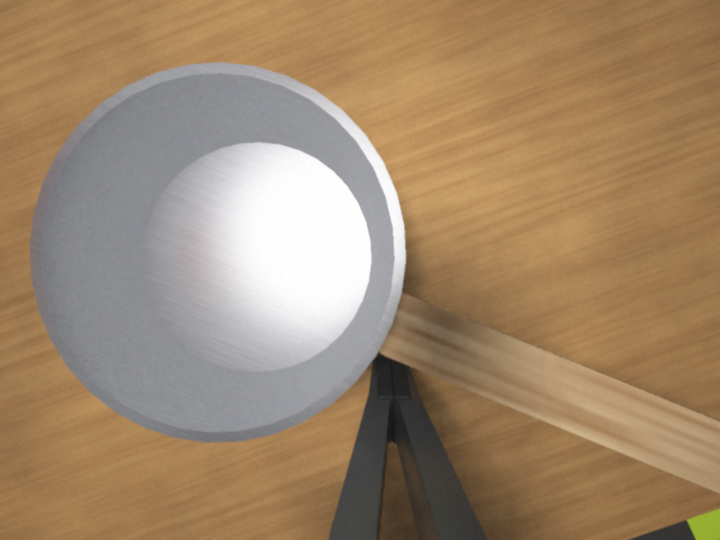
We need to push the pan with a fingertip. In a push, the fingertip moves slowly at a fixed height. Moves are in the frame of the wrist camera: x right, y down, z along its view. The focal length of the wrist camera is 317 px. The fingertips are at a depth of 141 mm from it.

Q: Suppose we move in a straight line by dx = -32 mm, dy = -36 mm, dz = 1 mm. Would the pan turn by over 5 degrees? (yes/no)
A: no

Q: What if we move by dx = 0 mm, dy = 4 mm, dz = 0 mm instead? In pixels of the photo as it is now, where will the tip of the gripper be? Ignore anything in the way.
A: (389, 386)
